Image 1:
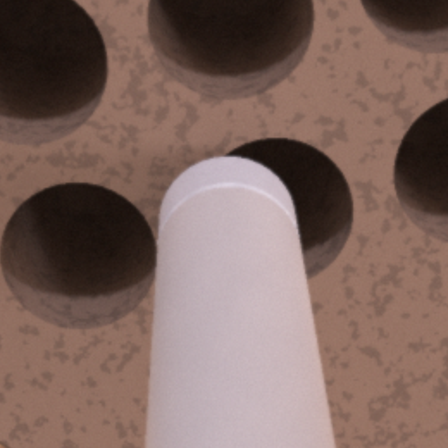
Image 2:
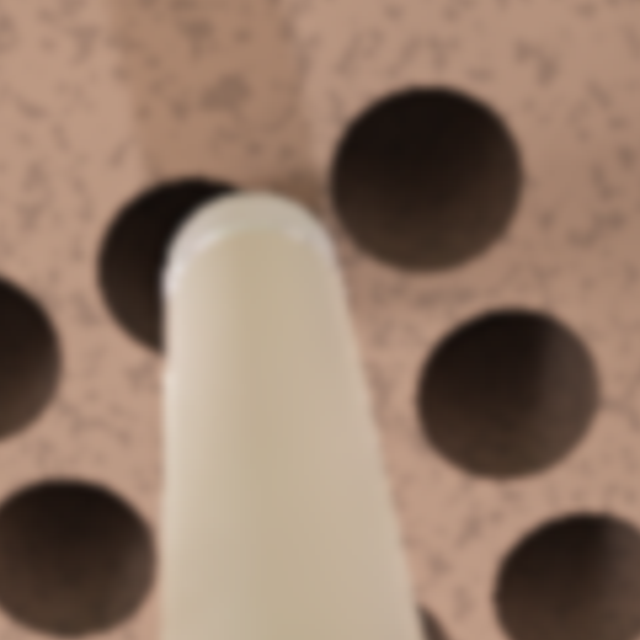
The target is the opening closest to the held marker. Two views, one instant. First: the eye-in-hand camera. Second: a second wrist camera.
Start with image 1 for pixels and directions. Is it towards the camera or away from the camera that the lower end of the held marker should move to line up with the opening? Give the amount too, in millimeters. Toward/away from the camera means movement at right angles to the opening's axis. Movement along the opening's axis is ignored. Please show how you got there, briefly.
Image 1: leading end at (227, 218), opening at (274, 214)
Image 2: leading end at (252, 269), opening at (193, 270)
Let g be the gap along the axis, d the offset away from image 1's camera, and s the offset to the right in image 1
s ≈ -4.2 mm
In image 1 it looks -0.4 mm out along the axis: 0.34 g + 0.94 d + 0.04 s = -0.4
In image 2 it looks -0.1 mm out along the axis: 0.32 g - 0.9 d + 0.3 s = -0.1
Solving: g = 1.5 mm, d = -0.8 mm
Final answer: Away, 0.8 mm
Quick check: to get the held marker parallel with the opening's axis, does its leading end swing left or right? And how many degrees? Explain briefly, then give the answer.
Leading end at (227, 218)
30 mm back along its center line: (234, 361)
If it were straight, that would be at (239, 359)
The difference has a component of 4.8 px left
At about 14.16 px/mm, that's 4.8 / 14.16 = 0.3 mm
Its back end leans asin(0.3 / 30) = 1° that way, so its leading end points right
Final answer: Left, 1°
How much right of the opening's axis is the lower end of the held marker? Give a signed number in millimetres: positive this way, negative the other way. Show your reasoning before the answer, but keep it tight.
Leading end at (227, 218), opening at (274, 214)
Gap along the axis ≈ 1.4 mm
Pushed straight in, it lands at (226, 212)
Its miss has a component of 47.2 px left
Scale that way ≈ 11.25 px/mm
Offset = 47.2 / 11.25 = 4.2 mm
Final answer: -4.2
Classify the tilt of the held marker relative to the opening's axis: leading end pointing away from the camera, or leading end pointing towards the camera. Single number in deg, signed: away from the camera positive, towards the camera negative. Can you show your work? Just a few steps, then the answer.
If it were straight, the held marker would be seen about 20° from end-on
It's seen about 20° from end-on
Its back end leans 20 - 20 = 0°
Final answer: 0
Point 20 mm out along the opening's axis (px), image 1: (289, 300)
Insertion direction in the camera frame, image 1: [-0.02, -0.40, 0.92]
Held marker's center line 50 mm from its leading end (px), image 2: (286, 604)
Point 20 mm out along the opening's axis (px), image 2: (191, 373)
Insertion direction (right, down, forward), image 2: [-0.03, -0.40, 0.92]
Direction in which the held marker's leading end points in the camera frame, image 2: [-0.04, -0.39, 0.92]
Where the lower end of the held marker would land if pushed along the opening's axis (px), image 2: (252, 263)
